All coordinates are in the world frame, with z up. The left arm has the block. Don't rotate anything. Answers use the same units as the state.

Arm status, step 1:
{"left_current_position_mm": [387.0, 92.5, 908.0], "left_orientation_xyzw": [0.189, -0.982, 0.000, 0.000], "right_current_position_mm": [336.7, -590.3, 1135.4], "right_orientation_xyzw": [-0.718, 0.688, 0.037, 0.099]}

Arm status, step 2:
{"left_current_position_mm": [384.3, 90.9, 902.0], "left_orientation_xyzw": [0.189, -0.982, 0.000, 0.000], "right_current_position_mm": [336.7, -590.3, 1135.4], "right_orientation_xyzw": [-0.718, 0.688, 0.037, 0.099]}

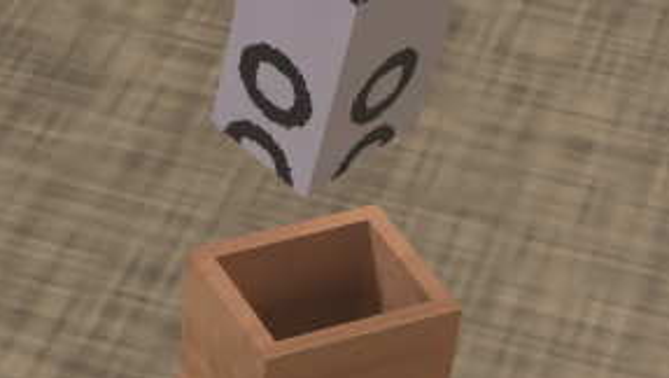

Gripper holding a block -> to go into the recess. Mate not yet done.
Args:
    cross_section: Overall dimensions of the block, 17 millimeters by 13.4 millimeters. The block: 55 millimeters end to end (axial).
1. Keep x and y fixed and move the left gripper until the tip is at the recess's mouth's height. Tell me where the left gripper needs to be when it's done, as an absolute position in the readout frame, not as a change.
[384.3, 90.9, 886.3]

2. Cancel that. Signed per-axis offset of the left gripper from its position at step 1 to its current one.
[-2.7, -1.6, -6.0]

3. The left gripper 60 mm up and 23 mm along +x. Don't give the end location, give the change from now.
[23.0, 0.0, 60.0]
